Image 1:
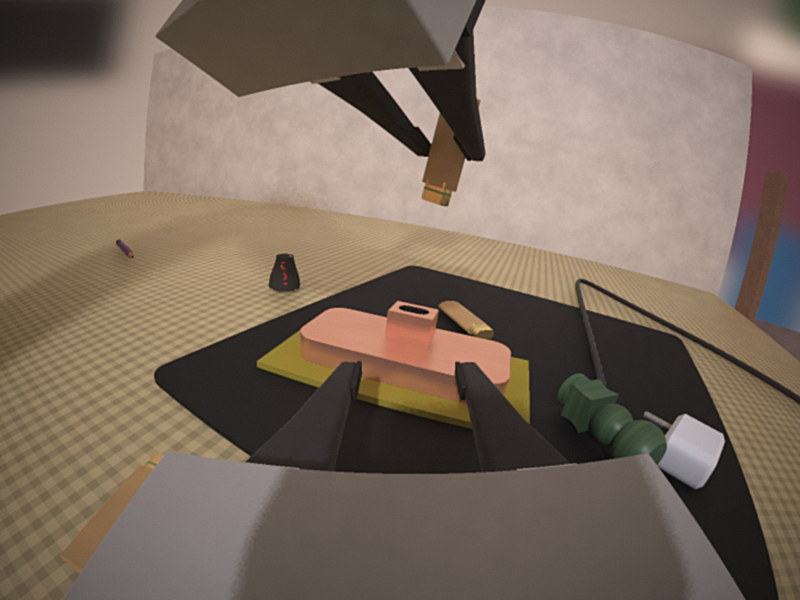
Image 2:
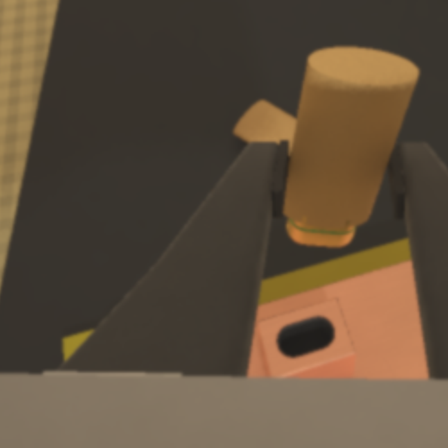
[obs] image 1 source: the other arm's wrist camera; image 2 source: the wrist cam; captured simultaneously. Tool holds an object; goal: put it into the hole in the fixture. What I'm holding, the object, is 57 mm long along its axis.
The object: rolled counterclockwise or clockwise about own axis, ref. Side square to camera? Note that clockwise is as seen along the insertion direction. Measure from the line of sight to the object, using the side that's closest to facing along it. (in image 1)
Clockwise

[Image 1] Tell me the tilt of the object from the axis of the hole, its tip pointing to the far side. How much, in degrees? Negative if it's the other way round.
2

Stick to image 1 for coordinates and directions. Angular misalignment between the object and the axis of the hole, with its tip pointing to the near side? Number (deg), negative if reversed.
-2

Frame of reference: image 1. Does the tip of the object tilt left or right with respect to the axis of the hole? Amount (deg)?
Left, 7 degrees

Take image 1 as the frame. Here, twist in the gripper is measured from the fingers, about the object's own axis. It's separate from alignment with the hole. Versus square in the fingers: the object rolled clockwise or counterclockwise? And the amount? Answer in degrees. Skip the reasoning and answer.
0 degrees

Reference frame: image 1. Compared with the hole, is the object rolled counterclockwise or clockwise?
Clockwise
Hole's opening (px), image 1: (413, 309)
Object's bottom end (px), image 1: (434, 202)
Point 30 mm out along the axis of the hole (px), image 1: (421, 257)
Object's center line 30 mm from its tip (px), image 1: (449, 146)
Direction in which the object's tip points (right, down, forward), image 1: [-0.23, 0.90, 0.37]
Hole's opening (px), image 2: (305, 336)
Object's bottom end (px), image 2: (319, 230)
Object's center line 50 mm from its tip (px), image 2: (357, 91)
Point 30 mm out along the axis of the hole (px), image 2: (306, 291)
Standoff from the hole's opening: 60.4 mm
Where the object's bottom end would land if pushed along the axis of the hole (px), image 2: (316, 333)
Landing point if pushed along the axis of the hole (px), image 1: (419, 311)

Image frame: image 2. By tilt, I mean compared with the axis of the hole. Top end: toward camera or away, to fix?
toward
